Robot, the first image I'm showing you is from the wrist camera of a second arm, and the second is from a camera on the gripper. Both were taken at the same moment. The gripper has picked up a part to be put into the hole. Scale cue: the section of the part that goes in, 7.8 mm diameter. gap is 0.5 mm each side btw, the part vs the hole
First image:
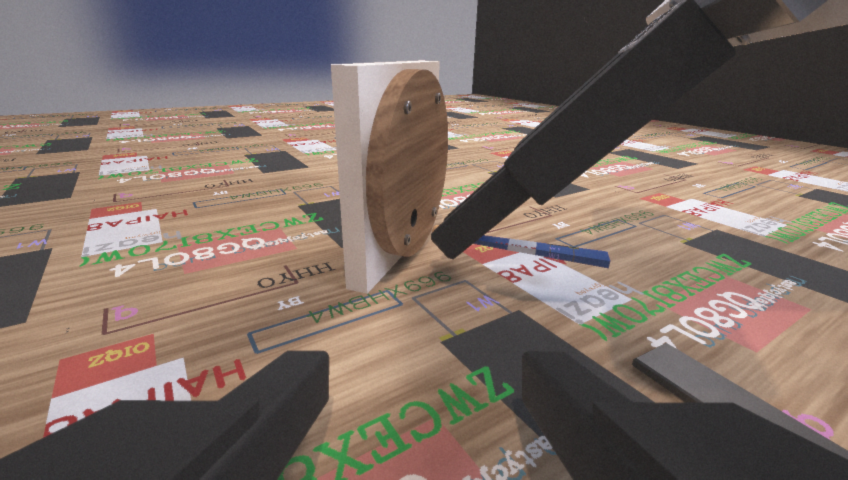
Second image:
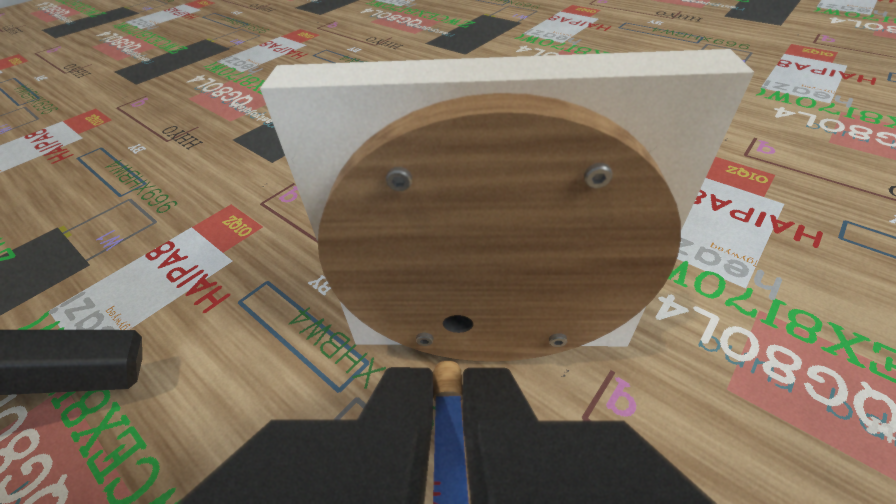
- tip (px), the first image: (433, 232)
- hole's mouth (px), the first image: (413, 217)
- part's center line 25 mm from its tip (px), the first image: (486, 240)
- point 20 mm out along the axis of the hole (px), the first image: (454, 224)
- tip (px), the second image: (447, 366)
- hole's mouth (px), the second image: (458, 324)
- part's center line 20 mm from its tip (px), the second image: (449, 441)
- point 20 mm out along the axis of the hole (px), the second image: (456, 390)
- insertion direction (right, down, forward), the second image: [0.04, -0.72, 0.69]
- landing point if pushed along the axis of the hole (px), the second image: (448, 333)
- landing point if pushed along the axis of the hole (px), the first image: (411, 229)
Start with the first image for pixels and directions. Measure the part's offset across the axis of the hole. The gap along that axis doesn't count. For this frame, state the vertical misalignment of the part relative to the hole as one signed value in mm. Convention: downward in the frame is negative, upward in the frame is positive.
-5 mm
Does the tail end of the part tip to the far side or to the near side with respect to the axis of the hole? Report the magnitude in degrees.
4° to the far side
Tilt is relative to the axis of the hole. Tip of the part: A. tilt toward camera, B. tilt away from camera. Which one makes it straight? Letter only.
B
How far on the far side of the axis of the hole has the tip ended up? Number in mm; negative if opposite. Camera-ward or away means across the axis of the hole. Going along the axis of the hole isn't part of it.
-1
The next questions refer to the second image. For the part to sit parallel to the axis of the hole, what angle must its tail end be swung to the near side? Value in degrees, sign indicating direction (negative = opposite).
1
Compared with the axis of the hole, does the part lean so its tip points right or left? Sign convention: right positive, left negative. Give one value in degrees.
-4
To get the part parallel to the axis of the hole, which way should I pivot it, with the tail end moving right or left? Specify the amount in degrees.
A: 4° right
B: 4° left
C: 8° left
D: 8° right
B
